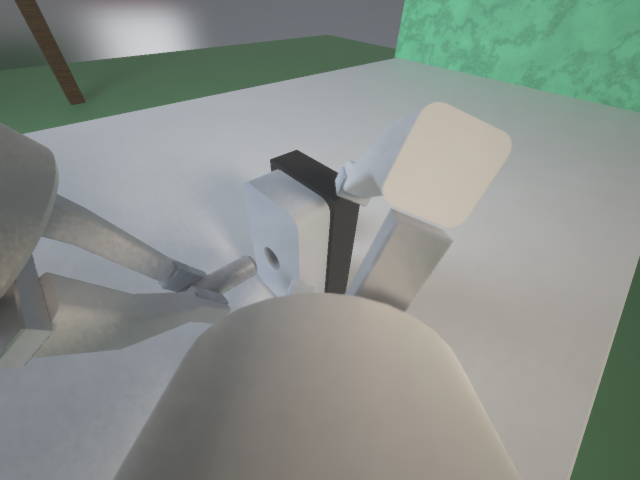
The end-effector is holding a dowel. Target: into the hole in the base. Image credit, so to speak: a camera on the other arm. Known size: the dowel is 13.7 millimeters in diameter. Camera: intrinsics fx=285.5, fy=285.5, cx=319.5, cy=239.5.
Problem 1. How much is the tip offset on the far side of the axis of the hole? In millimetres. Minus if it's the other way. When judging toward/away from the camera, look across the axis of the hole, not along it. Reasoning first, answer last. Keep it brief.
Tip at (253, 263), hole at (271, 258)
Gap along the axis ≈ 12.4 mm
Pushed straight in, it lands at (269, 253)
Its miss has a component of 0.7 px toward the camera
Scale that way ≈ 0.56 px/mm
Offset = 0.7 / 0.56 = 1.2 mm
Final answer: -1.2
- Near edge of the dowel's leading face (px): (255, 261)
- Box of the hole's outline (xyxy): [264, 247, 280, 270]
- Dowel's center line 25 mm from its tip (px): (215, 284)
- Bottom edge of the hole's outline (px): (278, 270)
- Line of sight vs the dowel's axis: 73°
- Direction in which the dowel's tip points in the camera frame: [0.74, -0.44, 0.51]
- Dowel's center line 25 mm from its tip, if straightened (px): (215, 284)
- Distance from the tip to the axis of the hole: 3.7 mm
